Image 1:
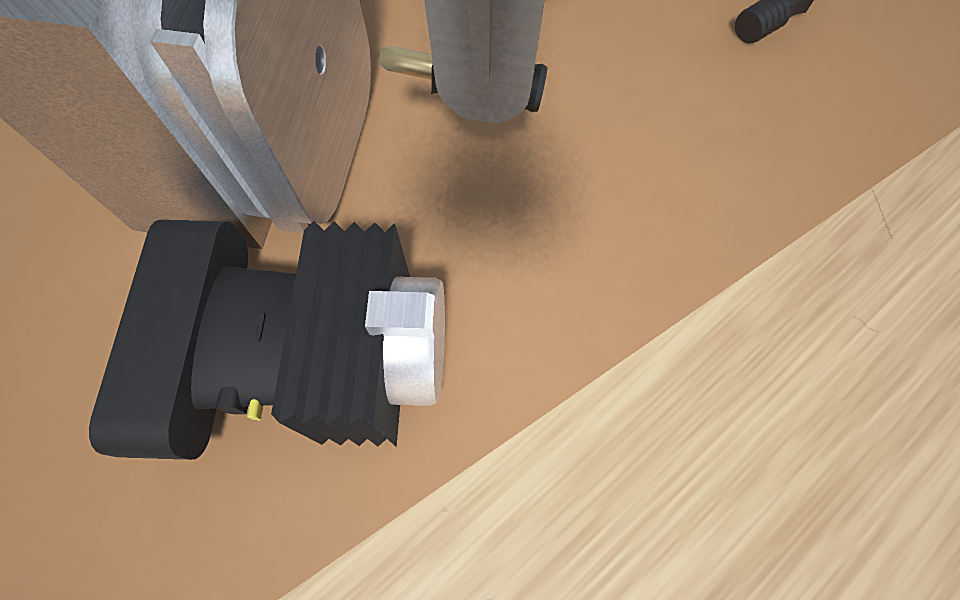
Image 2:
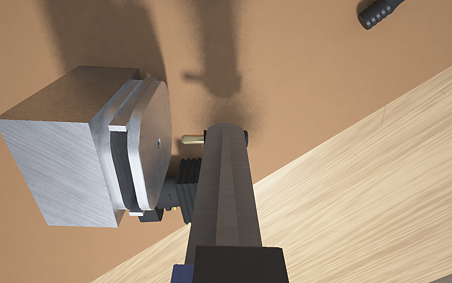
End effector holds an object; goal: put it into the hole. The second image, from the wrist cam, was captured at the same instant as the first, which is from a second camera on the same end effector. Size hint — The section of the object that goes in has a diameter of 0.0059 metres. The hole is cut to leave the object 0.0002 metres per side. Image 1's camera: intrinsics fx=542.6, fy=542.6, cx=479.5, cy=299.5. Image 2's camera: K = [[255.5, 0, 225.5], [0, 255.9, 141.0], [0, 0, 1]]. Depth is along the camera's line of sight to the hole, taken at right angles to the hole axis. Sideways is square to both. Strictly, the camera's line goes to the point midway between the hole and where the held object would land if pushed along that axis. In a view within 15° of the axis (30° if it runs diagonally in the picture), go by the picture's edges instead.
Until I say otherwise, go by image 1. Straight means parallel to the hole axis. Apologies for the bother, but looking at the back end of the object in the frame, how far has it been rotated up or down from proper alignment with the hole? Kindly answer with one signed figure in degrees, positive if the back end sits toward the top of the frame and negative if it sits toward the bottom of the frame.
-4°

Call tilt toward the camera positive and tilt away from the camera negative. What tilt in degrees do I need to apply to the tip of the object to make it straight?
-3°

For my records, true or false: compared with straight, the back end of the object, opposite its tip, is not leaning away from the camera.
False

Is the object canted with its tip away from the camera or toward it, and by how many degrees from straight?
Tip toward the camera, 3°

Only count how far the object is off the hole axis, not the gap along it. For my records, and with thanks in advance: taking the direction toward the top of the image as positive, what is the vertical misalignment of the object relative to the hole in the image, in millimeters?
+2.4 mm

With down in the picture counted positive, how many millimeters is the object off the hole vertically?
-2.4 mm

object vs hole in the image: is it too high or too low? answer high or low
high

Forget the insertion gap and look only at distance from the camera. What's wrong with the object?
Too far from the camera.

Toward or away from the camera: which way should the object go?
Toward the camera
